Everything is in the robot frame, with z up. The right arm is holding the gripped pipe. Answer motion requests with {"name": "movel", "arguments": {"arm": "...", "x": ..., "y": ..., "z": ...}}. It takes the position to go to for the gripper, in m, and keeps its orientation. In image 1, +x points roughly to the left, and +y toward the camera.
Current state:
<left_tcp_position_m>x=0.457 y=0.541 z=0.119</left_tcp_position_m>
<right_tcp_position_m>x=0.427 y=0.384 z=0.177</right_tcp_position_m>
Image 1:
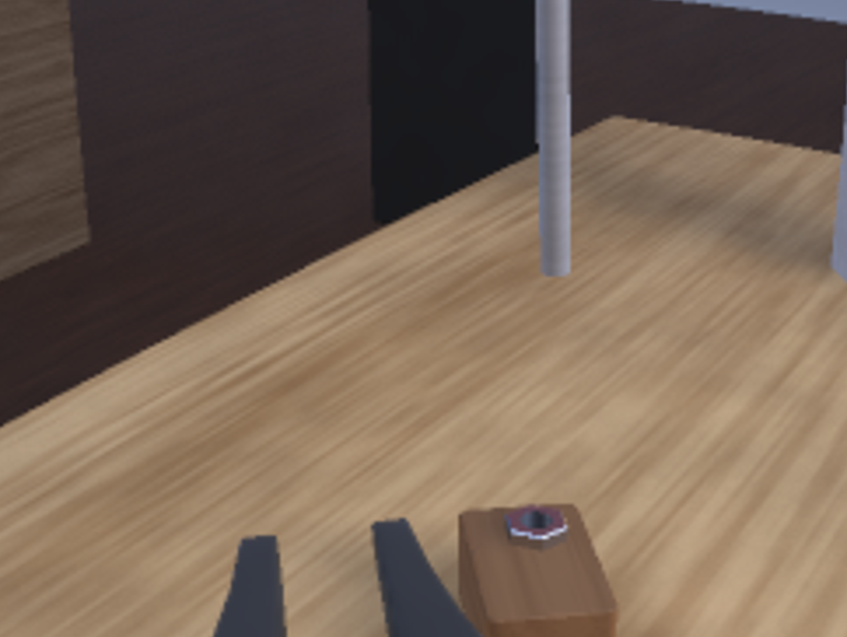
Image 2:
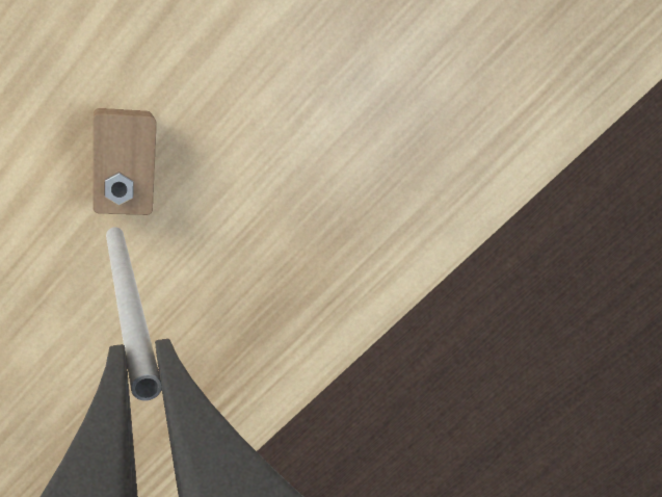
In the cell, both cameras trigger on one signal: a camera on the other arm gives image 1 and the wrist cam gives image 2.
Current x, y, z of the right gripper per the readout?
x=0.427 y=0.384 z=0.177

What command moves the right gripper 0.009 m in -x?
{"name": "movel", "arguments": {"arm": "right", "x": 0.418, "y": 0.384, "z": 0.177}}
